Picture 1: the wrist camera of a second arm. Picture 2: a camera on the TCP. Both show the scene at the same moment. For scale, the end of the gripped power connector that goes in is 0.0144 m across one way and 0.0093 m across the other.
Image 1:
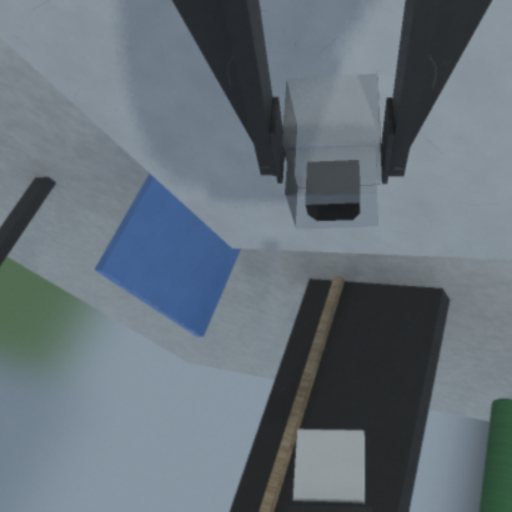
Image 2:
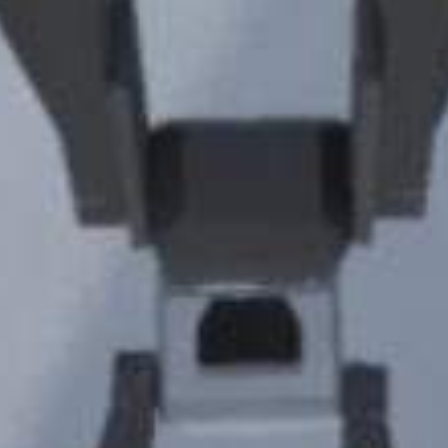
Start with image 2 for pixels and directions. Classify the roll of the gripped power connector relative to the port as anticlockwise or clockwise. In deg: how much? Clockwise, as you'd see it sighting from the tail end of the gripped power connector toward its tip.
0.8° clockwise
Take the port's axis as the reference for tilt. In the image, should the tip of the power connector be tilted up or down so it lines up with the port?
down
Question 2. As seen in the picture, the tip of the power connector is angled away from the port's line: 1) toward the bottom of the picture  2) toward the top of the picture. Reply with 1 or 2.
2
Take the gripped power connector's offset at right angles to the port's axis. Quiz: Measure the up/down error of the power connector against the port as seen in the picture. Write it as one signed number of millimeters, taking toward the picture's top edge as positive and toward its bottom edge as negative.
+2 mm
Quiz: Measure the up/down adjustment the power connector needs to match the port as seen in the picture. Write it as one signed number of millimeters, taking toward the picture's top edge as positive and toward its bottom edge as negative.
-2 mm
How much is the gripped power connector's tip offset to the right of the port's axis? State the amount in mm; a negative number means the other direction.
0
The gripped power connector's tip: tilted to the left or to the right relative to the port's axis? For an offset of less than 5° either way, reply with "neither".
neither
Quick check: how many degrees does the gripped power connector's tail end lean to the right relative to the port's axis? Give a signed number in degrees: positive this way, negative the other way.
0.9
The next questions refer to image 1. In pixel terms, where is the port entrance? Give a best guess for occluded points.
(333, 212)
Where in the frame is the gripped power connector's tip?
(332, 433)
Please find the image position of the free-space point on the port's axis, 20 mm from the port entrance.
(332, 280)
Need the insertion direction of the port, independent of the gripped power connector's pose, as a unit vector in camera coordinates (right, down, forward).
[0.01, -0.86, 0.52]
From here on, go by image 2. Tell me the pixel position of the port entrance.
(249, 330)
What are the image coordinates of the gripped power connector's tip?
(246, 242)
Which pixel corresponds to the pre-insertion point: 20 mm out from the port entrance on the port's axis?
(248, 309)
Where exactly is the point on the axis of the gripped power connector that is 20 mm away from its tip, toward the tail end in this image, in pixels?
(248, 215)
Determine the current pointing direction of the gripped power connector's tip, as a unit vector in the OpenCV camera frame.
[-0.01, 0.10, 0.99]
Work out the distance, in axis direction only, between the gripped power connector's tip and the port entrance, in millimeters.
56
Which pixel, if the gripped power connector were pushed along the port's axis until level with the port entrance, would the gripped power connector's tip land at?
(248, 317)
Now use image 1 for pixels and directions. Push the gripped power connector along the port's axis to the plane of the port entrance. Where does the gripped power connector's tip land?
(334, 215)
